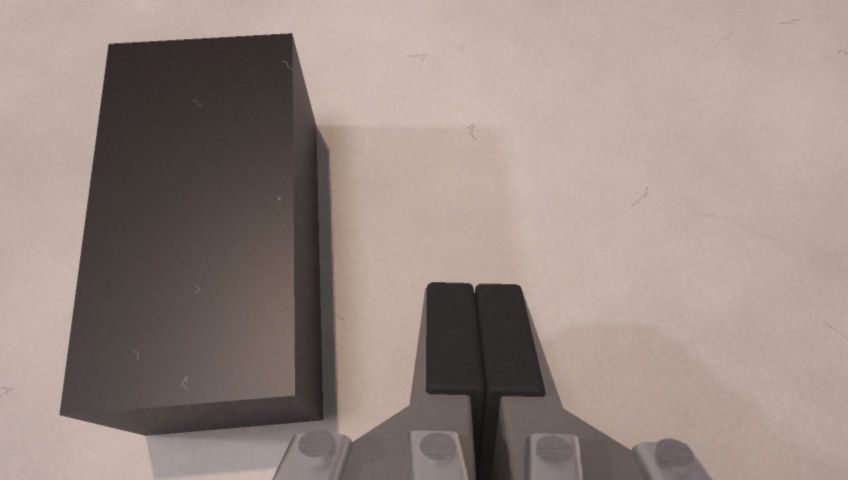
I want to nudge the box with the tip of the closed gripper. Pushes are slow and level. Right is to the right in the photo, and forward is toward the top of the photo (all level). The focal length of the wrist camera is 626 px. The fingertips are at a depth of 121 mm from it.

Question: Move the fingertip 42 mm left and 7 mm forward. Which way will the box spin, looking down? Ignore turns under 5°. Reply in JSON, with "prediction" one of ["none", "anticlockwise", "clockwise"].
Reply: {"prediction": "clockwise"}
